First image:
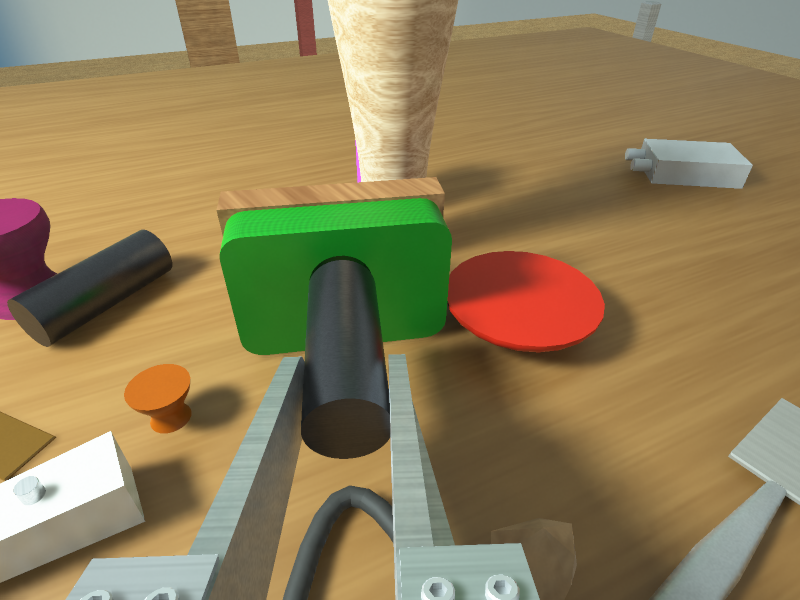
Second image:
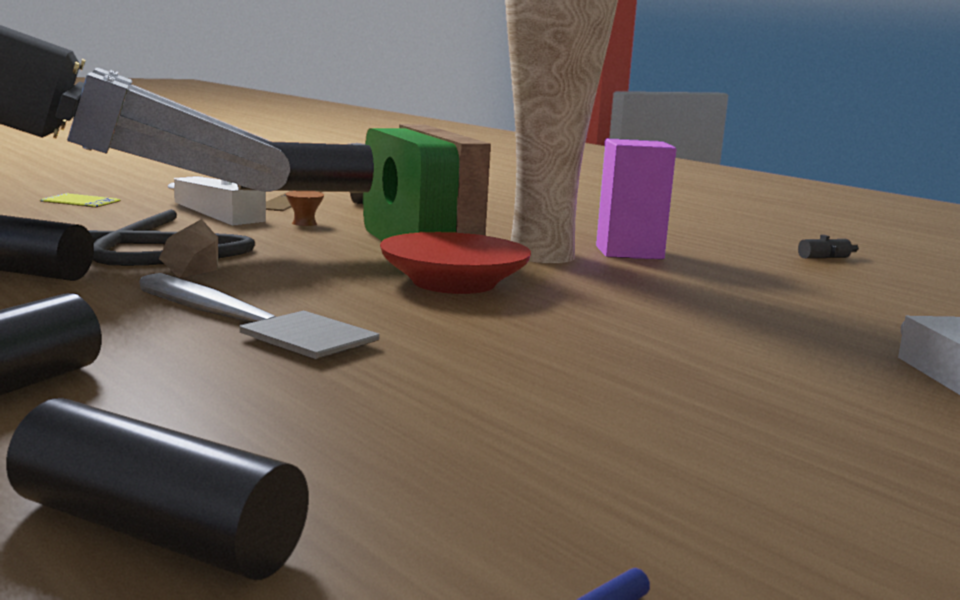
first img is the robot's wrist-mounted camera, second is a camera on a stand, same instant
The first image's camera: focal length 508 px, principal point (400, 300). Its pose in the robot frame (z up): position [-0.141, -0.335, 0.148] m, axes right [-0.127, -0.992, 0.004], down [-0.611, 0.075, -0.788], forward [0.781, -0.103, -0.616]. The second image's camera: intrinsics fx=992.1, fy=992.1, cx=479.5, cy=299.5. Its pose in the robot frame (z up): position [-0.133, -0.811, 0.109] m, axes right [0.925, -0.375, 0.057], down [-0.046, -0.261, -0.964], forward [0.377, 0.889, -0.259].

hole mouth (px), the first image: (341, 282)
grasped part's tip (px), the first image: (342, 288)
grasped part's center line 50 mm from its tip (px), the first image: (346, 392)
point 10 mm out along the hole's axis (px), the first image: (343, 298)
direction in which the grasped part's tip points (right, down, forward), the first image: [-0.11, -0.60, 0.80]
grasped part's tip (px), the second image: (367, 168)
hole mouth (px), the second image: (389, 180)
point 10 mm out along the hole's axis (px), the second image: (370, 180)
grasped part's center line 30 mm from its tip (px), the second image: (307, 167)
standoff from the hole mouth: 12.0 mm
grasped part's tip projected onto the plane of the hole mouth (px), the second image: (390, 168)
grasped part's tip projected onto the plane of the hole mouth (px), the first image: (339, 269)

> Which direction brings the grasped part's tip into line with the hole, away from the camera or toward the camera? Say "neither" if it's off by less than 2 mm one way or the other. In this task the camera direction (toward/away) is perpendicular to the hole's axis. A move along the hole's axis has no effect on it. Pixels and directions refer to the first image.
away

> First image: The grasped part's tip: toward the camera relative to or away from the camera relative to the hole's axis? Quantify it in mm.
toward, 5.9 mm

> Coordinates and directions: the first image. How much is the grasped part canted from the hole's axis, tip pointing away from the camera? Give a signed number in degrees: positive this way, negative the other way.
+1

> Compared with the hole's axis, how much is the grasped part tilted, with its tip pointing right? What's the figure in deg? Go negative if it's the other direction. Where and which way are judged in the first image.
+3

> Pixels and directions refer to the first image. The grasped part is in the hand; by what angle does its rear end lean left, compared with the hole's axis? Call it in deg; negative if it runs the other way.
+3
